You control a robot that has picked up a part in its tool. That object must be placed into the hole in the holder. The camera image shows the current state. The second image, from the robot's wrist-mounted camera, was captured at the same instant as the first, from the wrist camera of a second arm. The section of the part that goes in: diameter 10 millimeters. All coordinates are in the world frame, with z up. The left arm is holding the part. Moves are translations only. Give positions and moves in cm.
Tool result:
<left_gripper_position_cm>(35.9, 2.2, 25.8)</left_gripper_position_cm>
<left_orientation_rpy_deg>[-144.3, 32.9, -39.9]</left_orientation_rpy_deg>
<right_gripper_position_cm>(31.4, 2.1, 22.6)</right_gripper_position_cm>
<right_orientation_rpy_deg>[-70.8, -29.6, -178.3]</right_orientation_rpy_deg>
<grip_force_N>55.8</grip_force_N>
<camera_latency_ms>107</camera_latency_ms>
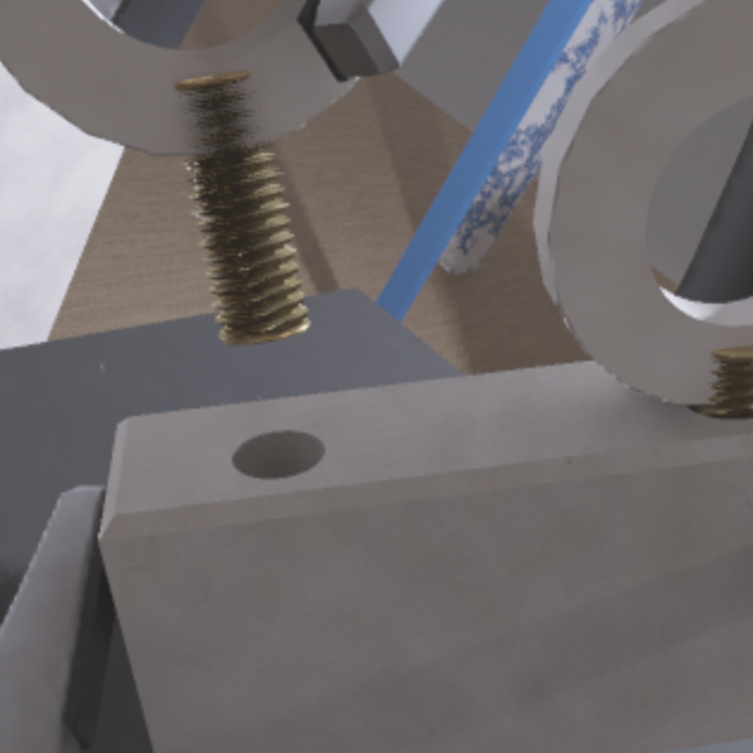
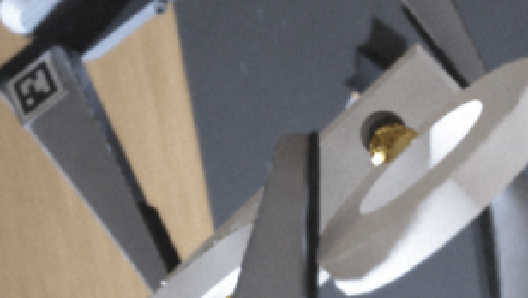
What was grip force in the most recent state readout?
55.8 N
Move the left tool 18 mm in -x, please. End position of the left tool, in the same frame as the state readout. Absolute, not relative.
(34.1, 2.2, 25.8)
